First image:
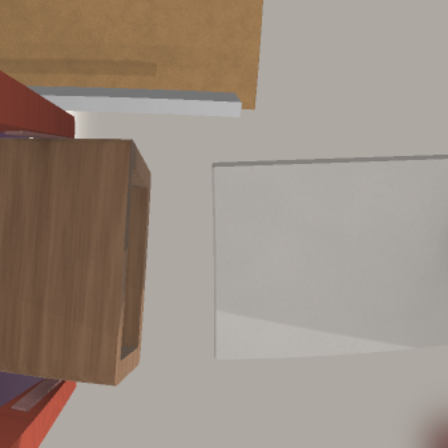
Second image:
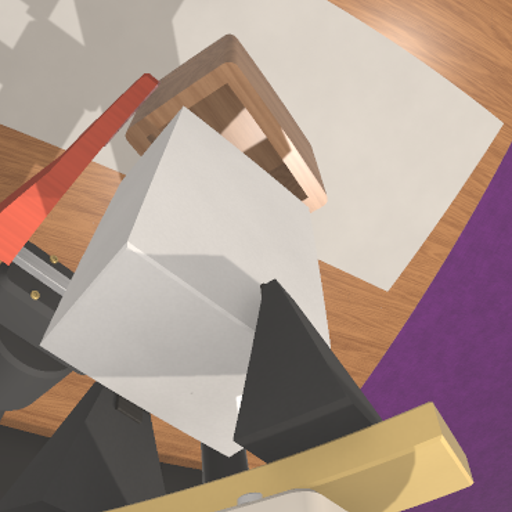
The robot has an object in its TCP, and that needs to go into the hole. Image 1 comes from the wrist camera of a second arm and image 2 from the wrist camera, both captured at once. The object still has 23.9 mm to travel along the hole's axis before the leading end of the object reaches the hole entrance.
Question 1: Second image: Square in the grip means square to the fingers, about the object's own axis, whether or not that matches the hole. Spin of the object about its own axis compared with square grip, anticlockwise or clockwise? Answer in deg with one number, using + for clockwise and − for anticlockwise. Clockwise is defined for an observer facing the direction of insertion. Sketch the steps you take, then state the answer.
Across its leading end, its midline runs from [152, 145] to [272, 238]
Square in the fingers, that would run from [167, 132] to [257, 249]
So it's rolled about 15° anticlockwise
Answer: -15
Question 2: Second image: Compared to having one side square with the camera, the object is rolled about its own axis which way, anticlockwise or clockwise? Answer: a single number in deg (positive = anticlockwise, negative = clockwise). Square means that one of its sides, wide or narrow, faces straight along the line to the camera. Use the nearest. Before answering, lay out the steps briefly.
Across its leading end, its midline runs from [152, 145] to [272, 238]
Square to the camera, that would run from [137, 181] to [291, 206]
So it's rolled about 31° clockwise
Answer: -31
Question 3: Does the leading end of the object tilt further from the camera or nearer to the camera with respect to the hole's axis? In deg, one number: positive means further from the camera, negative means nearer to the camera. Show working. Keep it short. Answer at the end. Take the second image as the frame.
If it were straight, the object would be seen about 29° from end-on
It's seen about 26° from end-on
Its rear end leans 29 - 26 = 3° nearer to the camera, so its leading end points further from the camera
Answer: 3
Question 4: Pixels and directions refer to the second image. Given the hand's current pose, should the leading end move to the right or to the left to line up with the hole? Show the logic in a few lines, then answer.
Leading end at [215, 193], hole at [229, 167]
Gap along the axis ≈ 23.9 mm
Pushed straight in, it lands at [216, 162]
Its miss has a component of 12.9 px to the left
Scale that way ≈ 2.67 px/mm
Offset = 12.9 / 2.67 = 4.8 mm
Answer: right
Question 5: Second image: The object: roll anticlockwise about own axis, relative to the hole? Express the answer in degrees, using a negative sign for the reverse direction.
15
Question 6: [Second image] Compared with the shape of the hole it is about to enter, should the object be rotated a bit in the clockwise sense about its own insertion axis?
Yes
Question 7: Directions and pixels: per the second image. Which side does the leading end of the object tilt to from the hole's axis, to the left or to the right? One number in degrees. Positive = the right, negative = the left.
2
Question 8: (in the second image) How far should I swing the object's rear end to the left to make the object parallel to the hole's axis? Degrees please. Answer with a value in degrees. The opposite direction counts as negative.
-2
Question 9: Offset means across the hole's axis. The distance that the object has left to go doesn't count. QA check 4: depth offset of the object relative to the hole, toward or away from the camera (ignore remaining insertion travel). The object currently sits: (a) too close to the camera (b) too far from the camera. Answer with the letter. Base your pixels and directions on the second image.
a
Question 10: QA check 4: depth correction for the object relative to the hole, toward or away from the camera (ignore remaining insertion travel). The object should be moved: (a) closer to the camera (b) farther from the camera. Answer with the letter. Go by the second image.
b
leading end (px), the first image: [213, 254]
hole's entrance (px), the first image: [136, 265]
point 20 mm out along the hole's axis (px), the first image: [200, 268]
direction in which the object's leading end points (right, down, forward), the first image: [-0.98, 0.03, 0.20]
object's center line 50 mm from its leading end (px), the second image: [201, 279]
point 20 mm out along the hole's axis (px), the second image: [229, 192]
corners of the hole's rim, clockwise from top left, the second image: [146, 137], [227, 82], [308, 197], [231, 240]
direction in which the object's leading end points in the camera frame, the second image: [0.10, -0.57, 0.81]
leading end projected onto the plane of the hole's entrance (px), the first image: [135, 250]
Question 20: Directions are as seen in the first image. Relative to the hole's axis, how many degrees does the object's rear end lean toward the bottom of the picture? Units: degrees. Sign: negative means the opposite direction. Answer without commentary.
-3
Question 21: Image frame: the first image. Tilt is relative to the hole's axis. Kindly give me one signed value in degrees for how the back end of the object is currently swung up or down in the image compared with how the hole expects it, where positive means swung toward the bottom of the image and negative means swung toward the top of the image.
-3°
